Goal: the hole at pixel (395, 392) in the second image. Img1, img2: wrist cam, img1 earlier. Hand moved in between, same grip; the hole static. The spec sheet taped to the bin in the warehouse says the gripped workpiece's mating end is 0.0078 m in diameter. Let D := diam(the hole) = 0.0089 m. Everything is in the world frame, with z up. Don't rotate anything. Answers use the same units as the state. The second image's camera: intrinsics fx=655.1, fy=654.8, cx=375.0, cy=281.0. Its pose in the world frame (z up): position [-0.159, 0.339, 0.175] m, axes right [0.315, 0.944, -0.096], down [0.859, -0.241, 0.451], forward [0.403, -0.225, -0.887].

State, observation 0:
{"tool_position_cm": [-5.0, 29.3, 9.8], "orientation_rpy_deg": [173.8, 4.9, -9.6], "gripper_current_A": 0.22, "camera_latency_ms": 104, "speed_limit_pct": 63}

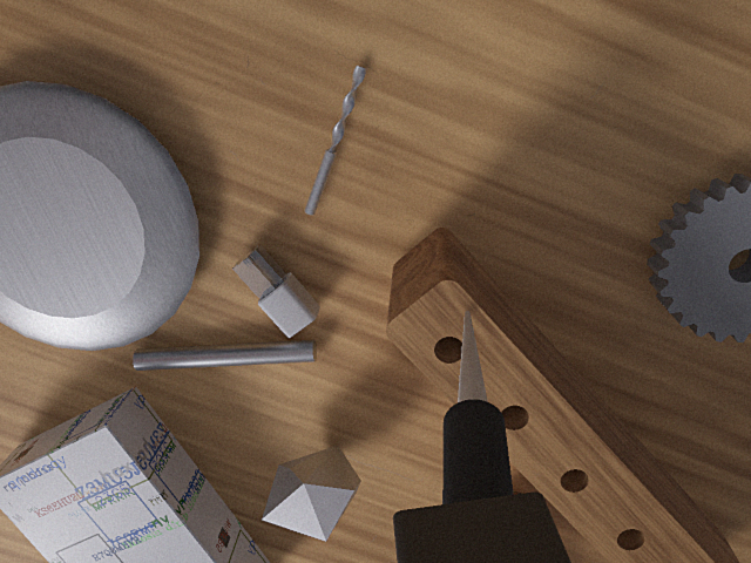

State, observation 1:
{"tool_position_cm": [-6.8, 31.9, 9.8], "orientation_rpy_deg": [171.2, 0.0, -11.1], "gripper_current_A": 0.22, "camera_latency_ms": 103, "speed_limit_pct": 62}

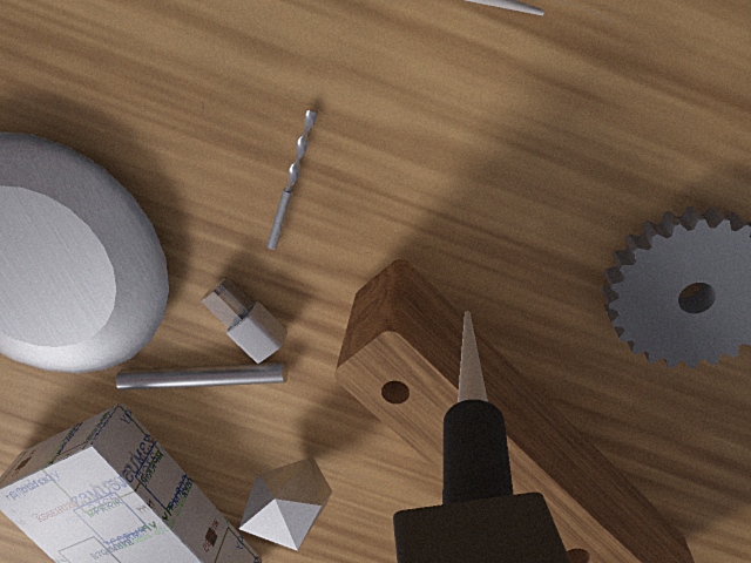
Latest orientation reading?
[171.2, 0.0, -11.1]

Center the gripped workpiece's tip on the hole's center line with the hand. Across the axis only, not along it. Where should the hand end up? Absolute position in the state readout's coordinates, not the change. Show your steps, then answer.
Now at [-6.8, 31.9, 9.8]
Move by [2.2, -2.9, 0.0]
x: -6.8 + 2.2 = -4.6
y: 31.9 - 2.9 = 29.0
z: 9.8 + 0.0 = 9.8
Answer: [-4.6, 29.0, 9.8]
